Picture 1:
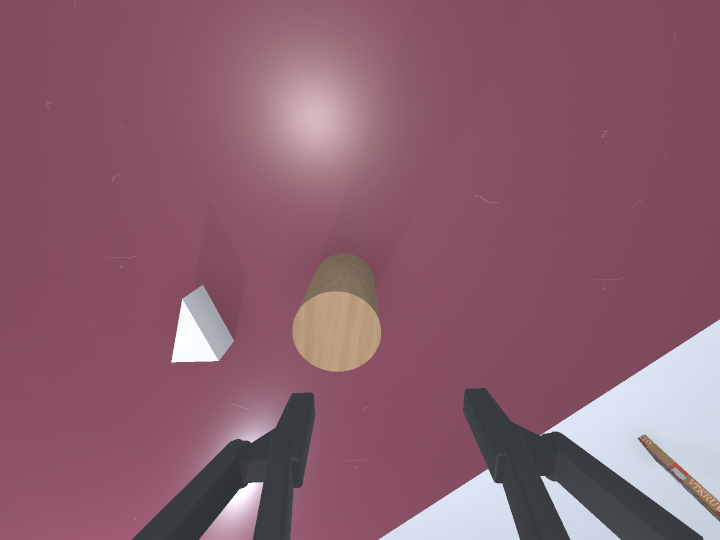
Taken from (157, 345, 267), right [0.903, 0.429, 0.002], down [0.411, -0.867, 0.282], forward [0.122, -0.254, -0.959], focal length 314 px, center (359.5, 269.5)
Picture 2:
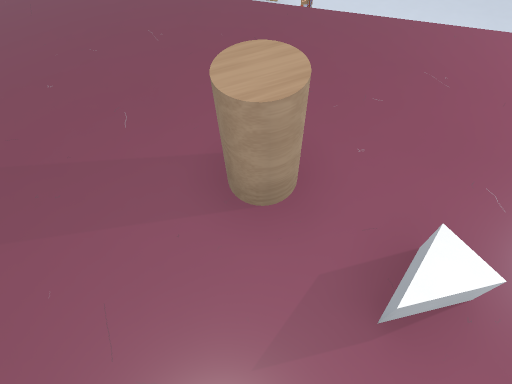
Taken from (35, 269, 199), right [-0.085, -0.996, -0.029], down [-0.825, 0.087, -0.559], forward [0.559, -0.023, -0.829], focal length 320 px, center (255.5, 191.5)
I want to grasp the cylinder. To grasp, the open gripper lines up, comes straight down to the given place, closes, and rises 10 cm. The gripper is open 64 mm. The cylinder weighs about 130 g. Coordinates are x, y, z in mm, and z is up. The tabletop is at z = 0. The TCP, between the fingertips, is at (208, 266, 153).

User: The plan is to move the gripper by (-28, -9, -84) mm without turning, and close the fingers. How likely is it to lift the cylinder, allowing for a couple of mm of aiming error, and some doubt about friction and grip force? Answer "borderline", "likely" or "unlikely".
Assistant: likely

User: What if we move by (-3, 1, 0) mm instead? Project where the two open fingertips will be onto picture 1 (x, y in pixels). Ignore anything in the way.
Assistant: (308, 399) and (457, 396)

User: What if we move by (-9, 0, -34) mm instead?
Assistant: (307, 353) and (427, 350)
